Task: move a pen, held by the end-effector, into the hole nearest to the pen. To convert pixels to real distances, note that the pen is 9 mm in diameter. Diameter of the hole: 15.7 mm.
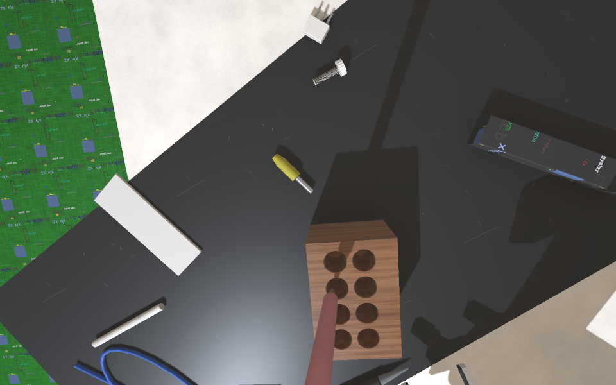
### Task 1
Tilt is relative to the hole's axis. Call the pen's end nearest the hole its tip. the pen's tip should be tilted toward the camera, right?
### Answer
yes
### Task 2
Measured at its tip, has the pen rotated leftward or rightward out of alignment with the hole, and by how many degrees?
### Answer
Rightward, 3°
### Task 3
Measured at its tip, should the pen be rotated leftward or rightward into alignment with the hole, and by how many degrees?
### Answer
Leftward, 3°
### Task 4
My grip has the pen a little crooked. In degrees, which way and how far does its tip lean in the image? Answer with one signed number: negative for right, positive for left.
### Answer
-3°
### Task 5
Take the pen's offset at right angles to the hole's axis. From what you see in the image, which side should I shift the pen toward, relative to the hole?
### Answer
The right
